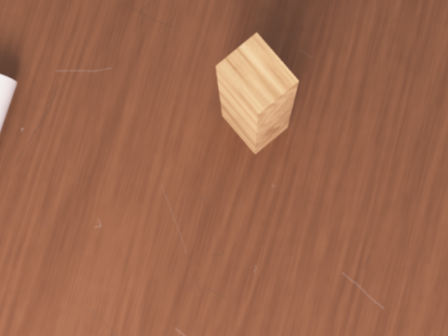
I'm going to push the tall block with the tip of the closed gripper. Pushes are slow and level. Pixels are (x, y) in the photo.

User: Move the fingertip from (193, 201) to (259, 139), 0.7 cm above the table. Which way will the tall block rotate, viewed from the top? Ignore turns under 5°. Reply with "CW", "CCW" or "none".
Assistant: CCW
